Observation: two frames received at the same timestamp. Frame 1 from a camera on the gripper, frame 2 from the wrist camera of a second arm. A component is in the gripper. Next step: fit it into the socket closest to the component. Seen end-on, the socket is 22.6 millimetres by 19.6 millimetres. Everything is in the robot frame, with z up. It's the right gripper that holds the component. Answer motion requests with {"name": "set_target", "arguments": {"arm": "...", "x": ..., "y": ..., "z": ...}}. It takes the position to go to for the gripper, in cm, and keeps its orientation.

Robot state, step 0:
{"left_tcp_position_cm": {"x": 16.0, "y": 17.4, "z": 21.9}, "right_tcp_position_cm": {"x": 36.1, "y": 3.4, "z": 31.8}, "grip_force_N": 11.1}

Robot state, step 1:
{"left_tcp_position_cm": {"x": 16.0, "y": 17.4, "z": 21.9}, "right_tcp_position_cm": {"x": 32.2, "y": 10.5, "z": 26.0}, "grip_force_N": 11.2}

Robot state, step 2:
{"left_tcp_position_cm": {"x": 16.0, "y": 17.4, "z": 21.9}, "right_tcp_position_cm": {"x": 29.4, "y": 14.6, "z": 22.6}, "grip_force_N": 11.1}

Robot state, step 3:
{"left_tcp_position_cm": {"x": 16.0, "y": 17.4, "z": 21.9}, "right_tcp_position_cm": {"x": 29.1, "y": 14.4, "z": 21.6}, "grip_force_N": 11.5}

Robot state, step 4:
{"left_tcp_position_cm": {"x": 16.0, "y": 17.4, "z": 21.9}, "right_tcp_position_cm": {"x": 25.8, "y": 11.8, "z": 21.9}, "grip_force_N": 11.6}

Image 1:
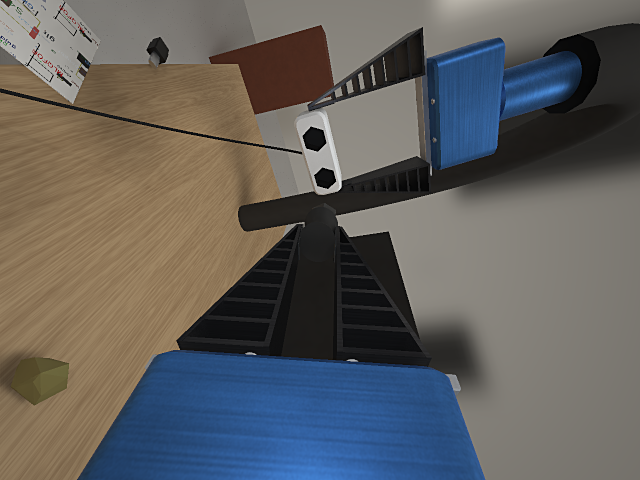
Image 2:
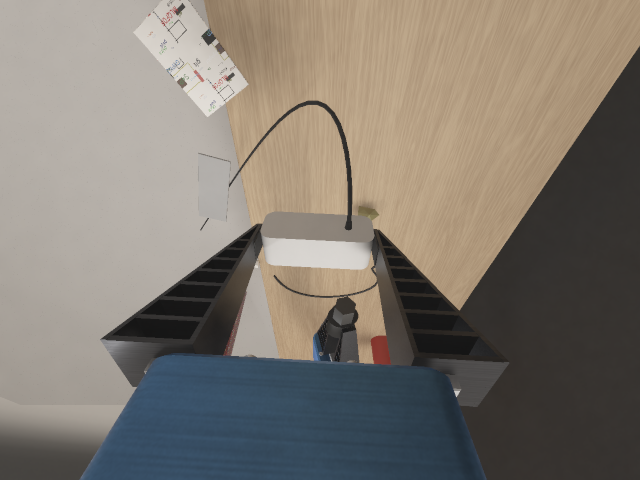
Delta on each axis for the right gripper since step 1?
{"x": -6.4, "y": 1.3, "z": -4.1}
